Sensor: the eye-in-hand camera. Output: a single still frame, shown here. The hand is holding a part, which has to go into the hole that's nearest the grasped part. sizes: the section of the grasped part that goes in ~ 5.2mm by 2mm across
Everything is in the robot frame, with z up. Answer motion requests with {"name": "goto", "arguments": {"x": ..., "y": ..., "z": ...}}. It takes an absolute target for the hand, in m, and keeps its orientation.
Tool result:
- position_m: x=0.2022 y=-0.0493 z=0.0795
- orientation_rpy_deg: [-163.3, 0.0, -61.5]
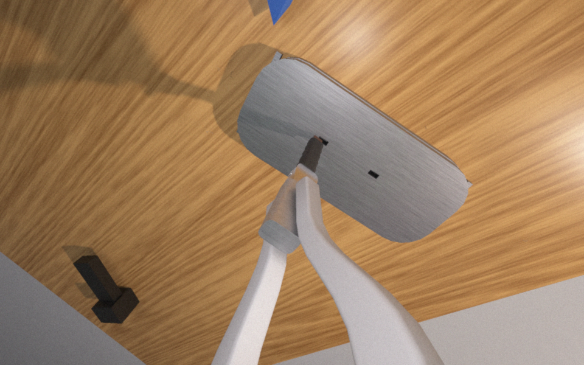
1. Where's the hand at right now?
x=0.2022 y=-0.0493 z=0.0795
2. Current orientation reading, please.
[-163.3, 0.0, -61.5]
